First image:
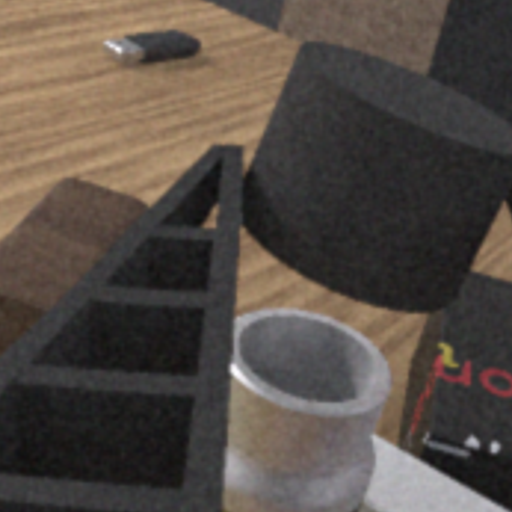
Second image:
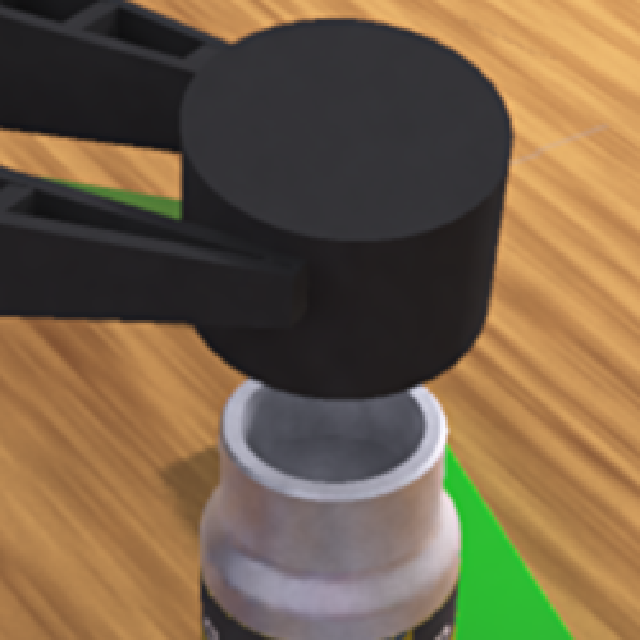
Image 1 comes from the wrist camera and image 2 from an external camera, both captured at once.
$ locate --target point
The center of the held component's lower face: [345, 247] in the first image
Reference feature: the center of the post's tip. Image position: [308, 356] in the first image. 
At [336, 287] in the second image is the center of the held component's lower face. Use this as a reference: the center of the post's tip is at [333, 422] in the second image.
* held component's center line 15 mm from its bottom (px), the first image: [398, 134]
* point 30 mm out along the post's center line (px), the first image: [377, 142]
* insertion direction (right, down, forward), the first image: [-0.21, 0.93, 0.32]
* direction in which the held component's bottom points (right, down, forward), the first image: [-0.36, 0.91, 0.23]
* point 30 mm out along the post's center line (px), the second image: [339, 159]
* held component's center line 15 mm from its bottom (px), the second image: [345, 166]
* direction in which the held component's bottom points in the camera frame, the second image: [-0.11, 0.65, 0.75]
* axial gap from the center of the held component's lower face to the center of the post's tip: 16.2 mm
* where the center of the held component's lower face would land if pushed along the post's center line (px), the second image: [333, 423]
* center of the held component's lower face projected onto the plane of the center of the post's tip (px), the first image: [309, 356]
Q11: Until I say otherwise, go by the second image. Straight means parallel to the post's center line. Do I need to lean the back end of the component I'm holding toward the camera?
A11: No.
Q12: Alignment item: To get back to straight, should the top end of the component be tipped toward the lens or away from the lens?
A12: The top end should be tipped 9.7° away from the lens.
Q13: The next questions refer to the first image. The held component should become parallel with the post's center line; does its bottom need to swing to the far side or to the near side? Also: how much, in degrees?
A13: far side, 6.8 degrees
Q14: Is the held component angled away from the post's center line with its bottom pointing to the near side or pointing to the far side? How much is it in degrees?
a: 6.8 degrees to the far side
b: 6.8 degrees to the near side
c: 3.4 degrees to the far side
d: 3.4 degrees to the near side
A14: b
